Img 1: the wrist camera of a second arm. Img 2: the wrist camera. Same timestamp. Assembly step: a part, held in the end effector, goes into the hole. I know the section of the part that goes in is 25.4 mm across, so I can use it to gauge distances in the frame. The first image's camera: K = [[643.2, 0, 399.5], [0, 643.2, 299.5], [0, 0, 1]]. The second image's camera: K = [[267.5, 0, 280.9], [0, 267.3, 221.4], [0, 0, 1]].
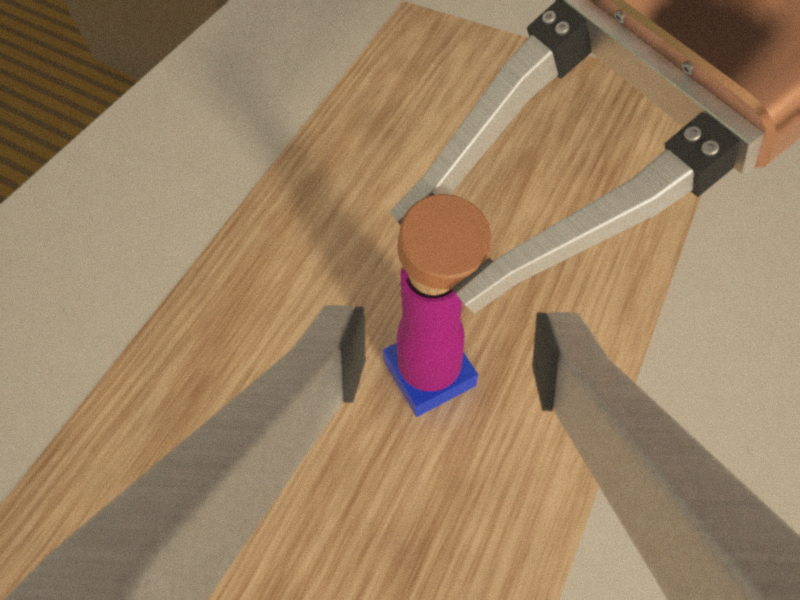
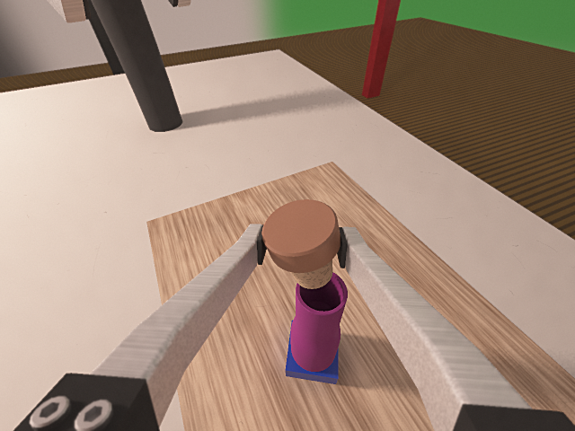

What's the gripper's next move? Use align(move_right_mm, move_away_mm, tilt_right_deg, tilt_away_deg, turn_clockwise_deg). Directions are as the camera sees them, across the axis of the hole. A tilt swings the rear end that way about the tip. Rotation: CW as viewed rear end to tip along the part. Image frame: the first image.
align(0.0, 6.7, -7, 11, 0)
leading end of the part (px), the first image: [432, 271]
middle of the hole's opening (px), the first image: [432, 274]
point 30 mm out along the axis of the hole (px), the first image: [434, 236]
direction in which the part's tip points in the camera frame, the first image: [-0.09, 0.33, 0.94]
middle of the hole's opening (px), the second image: [321, 290]
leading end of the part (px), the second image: [313, 271]
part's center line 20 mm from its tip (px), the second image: [306, 249]
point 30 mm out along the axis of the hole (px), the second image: [325, 260]
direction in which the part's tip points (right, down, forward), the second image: [0.26, 0.69, 0.68]
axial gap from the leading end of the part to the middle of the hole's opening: 12.9 mm
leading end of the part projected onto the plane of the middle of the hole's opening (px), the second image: [312, 283]
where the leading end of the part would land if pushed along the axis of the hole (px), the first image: [432, 287]
